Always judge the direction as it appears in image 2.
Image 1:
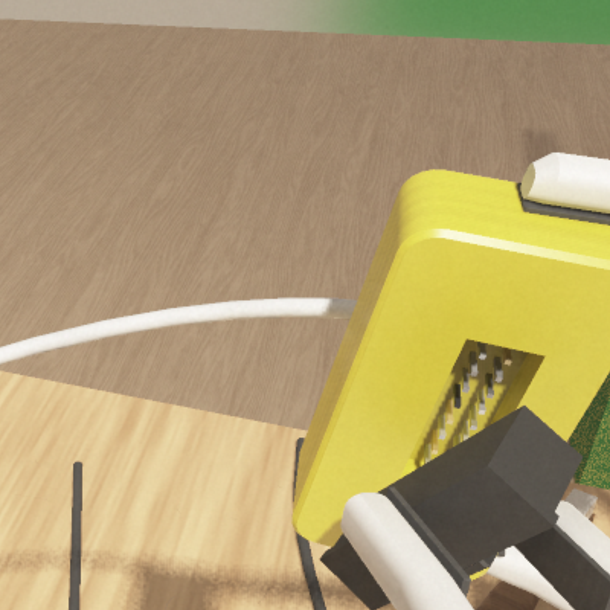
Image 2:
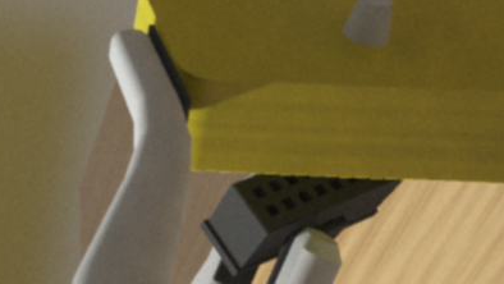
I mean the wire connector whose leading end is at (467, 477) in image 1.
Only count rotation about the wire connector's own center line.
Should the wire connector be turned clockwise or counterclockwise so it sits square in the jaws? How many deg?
clockwise, 25°
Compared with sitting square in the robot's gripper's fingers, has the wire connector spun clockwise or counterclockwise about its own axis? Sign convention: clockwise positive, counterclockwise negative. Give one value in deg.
-25
